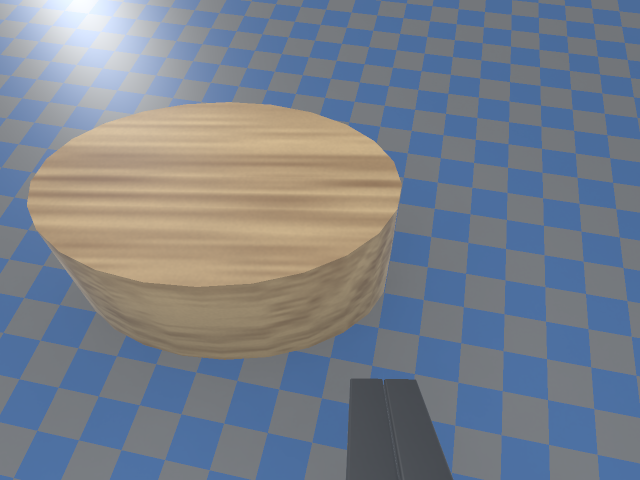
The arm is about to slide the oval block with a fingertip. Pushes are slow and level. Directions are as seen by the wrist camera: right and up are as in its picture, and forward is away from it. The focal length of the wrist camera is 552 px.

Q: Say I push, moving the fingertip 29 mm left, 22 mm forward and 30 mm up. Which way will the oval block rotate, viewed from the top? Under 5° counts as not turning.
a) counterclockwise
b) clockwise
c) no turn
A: c

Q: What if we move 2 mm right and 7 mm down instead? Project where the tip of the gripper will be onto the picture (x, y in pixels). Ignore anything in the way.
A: [391, 451]

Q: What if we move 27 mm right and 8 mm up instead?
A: [520, 375]

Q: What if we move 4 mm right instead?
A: [401, 414]

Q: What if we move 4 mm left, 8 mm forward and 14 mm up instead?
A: [358, 336]

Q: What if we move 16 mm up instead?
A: [382, 335]
